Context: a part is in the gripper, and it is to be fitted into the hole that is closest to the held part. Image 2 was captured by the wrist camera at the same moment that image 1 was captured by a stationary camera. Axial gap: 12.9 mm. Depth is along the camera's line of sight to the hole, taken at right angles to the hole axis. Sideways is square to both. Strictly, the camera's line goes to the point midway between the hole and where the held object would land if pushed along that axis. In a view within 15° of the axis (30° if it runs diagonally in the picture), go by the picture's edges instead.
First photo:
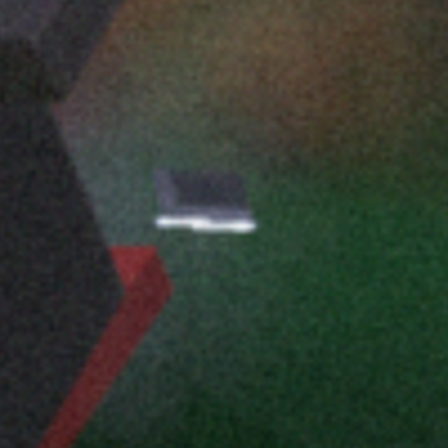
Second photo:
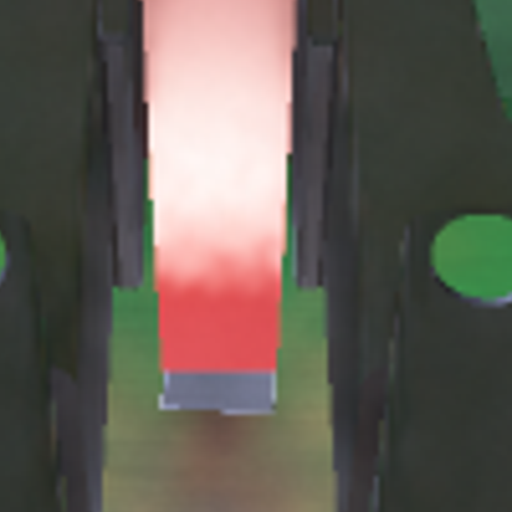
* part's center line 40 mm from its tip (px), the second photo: [218, 33]
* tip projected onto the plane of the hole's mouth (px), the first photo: [199, 197]
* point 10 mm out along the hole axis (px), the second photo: [219, 354]
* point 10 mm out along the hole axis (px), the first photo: [137, 251]
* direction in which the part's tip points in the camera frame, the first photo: [0.38, -0.65, 0.66]
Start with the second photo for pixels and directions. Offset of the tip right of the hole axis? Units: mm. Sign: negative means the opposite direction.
0.0
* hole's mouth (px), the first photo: [199, 198]
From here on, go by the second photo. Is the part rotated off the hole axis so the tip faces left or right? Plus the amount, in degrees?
0°
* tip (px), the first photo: [119, 266]
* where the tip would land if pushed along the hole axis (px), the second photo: [219, 382]
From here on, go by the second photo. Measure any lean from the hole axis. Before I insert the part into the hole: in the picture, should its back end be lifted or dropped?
Dropped
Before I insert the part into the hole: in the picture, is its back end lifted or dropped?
Lifted
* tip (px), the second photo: [219, 346]
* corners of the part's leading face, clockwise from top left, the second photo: [163, 321], [275, 321], [276, 370], [161, 370]
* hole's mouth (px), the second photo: [219, 382]
